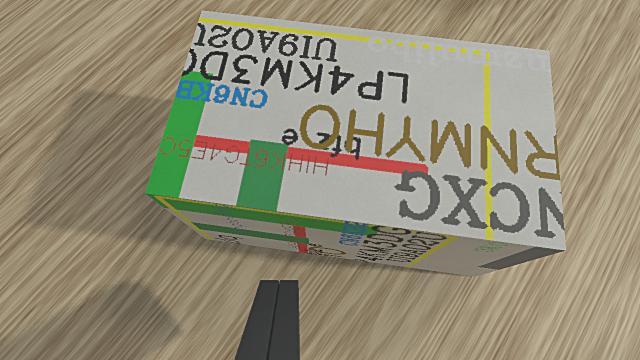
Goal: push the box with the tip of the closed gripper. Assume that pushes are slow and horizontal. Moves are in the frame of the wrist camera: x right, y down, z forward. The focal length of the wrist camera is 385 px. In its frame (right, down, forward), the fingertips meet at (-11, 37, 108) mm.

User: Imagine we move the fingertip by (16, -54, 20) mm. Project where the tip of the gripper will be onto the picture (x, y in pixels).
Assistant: (335, 129)

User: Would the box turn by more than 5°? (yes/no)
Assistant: yes

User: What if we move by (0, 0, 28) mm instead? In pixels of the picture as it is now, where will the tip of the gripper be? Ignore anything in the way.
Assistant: (288, 286)

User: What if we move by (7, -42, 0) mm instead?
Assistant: (305, 162)

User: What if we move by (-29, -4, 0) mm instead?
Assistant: (175, 300)

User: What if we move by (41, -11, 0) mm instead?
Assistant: (425, 275)

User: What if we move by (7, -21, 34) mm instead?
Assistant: (308, 224)
